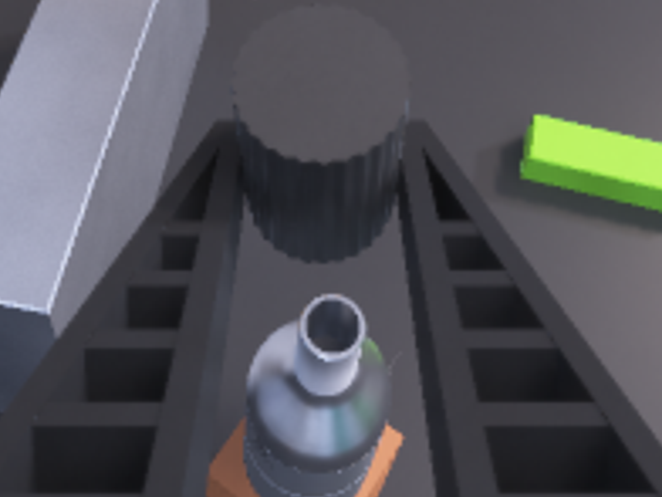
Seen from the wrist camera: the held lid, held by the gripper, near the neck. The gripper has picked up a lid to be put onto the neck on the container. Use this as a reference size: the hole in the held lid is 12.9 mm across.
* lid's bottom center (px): [320, 191]
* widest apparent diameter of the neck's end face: 68 px
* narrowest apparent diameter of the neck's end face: 65 px
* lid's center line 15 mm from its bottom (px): [321, 135]
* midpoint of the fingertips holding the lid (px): [320, 149]
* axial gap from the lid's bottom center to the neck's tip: 60.4 mm
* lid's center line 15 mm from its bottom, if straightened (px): [330, 125]
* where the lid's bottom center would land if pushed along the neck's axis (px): [295, 366]
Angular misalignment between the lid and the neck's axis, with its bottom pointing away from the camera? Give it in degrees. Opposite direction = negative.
5
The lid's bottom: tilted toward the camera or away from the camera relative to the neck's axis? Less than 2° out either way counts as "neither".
away
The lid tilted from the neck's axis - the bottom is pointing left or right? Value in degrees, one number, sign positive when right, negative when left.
3
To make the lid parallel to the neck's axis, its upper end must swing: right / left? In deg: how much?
3° right
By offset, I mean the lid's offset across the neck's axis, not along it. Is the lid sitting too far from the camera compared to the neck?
No
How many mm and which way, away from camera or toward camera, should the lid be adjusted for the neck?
7.8 mm away from the camera.
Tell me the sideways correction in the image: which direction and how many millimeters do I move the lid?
Right, 5.0 mm
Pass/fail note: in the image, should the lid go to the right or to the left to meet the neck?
To the right
